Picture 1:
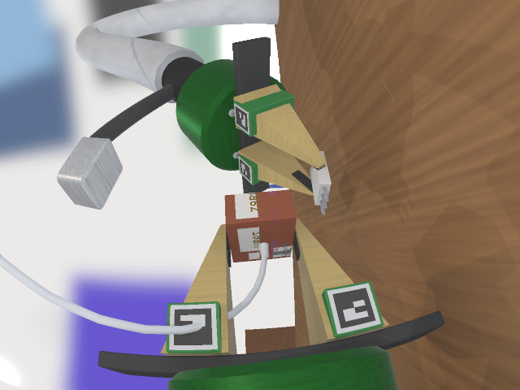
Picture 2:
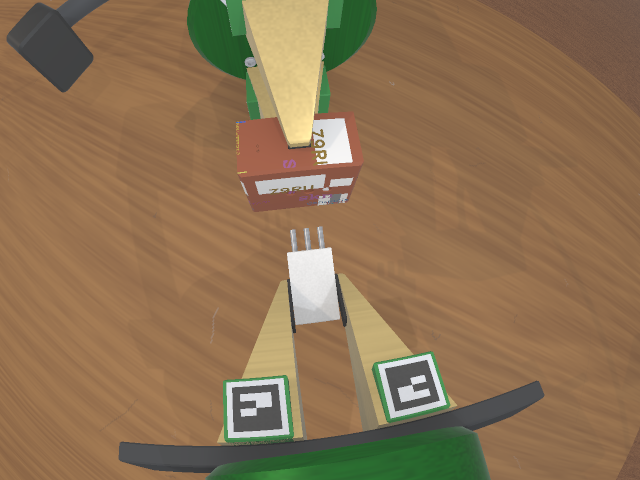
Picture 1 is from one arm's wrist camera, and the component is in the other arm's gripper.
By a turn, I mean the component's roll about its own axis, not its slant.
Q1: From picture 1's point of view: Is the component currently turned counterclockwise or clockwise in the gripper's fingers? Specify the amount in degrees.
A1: 0 deg
